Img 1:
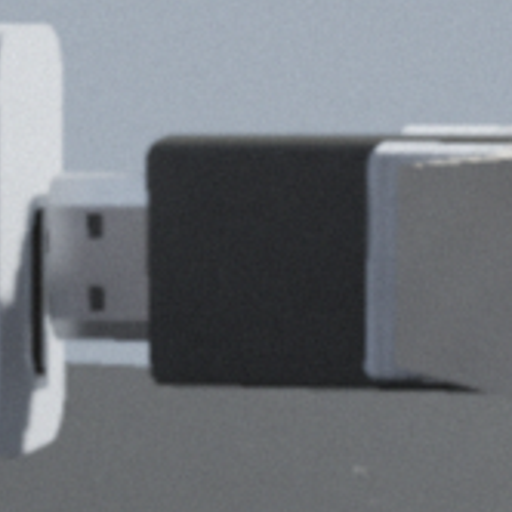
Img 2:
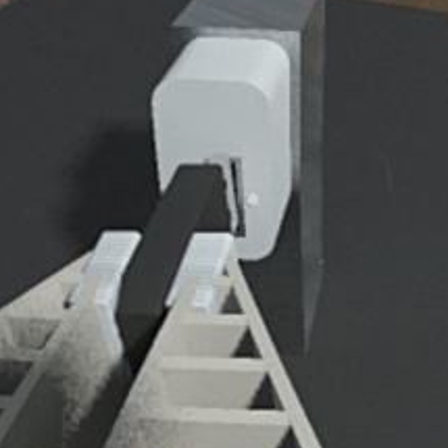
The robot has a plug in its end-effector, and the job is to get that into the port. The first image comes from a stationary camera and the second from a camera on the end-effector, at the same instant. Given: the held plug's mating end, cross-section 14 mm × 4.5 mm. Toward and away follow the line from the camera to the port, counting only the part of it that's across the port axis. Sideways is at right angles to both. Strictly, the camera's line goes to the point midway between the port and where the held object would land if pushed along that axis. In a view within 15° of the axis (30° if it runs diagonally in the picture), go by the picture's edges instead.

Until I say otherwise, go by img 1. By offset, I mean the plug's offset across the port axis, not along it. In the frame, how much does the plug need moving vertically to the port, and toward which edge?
3.0 mm, toward the bottom edge
